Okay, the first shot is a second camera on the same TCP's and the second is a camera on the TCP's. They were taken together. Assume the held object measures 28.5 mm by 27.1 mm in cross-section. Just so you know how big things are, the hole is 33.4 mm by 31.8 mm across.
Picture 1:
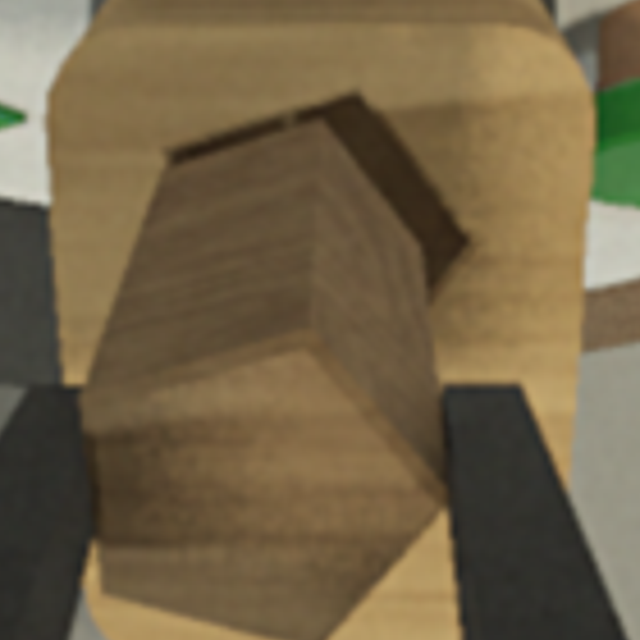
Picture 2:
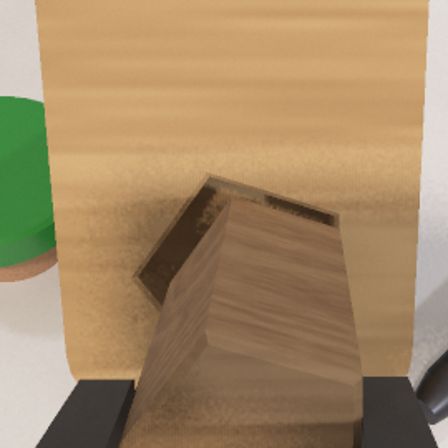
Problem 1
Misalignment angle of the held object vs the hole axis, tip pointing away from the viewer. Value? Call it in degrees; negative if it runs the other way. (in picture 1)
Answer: 0

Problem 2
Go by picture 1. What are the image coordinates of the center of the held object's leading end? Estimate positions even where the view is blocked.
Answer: (279, 245)

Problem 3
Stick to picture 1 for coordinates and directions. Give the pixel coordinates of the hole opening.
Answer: (307, 244)

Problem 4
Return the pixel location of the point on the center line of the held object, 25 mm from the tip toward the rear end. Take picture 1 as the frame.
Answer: (268, 346)

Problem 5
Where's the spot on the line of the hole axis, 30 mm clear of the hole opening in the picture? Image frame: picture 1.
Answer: (299, 372)

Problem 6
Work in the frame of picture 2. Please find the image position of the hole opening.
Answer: (245, 278)

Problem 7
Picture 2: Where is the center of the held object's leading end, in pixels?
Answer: (263, 279)

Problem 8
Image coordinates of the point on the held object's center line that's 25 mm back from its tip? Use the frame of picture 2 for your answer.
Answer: (259, 345)

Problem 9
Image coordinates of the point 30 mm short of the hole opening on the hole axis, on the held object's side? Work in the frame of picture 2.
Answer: (236, 358)

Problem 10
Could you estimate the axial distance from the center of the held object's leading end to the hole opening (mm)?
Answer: 0.3

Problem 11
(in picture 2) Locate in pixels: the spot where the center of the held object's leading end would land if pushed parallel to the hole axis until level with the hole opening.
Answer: (264, 278)

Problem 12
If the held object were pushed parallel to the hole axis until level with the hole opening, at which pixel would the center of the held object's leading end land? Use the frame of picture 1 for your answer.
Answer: (279, 244)
